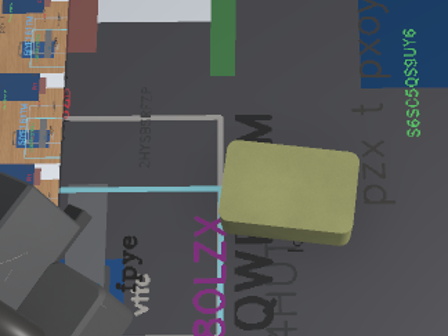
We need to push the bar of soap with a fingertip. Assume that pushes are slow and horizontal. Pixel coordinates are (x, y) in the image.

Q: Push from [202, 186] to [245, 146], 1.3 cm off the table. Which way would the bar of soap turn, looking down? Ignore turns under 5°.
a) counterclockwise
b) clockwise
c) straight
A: b
